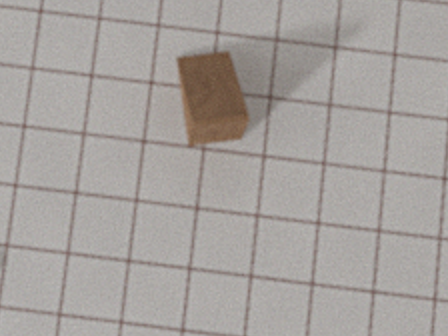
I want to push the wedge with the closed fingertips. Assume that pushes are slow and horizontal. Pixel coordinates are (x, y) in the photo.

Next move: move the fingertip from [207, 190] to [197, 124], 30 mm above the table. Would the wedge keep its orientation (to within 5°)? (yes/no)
no
